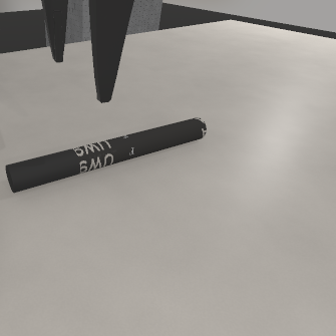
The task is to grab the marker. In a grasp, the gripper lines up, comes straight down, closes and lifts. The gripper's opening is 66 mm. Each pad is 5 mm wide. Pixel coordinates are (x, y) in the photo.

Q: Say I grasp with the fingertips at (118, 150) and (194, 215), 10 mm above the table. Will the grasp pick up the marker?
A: No
